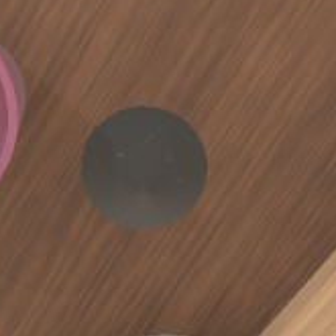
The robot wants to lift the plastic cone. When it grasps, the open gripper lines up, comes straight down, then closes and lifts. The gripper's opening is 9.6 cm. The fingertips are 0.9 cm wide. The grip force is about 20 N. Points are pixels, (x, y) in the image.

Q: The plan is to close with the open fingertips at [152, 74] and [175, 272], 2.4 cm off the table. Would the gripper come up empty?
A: Yes.
